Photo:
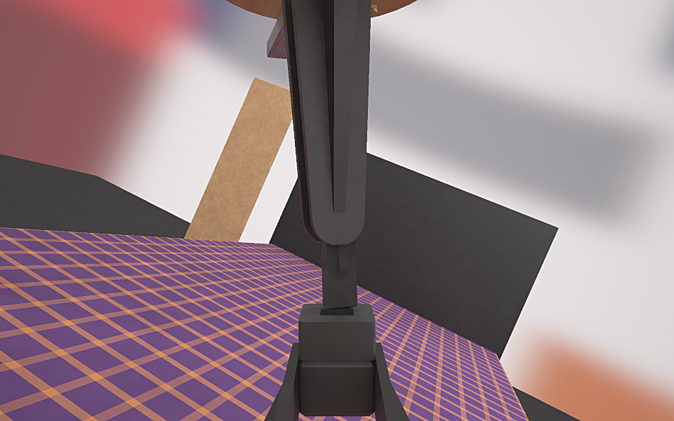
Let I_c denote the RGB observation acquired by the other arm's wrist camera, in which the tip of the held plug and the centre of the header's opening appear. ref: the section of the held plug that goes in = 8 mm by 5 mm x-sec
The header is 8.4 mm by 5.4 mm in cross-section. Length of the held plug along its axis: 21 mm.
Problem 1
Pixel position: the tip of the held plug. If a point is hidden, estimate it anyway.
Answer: (340, 306)
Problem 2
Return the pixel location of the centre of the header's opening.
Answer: (336, 312)
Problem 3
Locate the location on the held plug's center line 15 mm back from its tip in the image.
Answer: (338, 249)
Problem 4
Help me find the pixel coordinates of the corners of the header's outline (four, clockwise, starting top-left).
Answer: (320, 309), (353, 309), (353, 315), (320, 315)
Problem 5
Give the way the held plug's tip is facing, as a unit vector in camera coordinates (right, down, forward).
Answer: [0.03, 1.00, 0.01]
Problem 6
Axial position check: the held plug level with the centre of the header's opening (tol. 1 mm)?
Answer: Yes
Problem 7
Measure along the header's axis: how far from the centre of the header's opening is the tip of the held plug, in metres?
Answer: 0.0003 m
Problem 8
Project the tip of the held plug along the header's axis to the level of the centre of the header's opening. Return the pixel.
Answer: (340, 307)
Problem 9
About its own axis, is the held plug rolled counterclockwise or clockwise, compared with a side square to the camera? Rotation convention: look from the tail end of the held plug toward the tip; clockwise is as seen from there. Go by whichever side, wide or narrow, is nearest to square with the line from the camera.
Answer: Counterclockwise
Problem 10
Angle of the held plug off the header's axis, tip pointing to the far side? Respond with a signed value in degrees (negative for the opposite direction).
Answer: -3
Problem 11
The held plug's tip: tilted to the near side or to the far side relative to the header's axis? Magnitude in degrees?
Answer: Near side, 3 deg
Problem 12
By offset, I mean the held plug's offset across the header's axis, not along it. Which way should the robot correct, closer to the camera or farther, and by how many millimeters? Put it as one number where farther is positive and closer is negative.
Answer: -4.4 mm
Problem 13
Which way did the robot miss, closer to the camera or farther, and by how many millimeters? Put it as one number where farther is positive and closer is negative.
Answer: +4.4 mm
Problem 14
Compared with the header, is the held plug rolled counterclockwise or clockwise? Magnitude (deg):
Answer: Counterclockwise, 19 deg
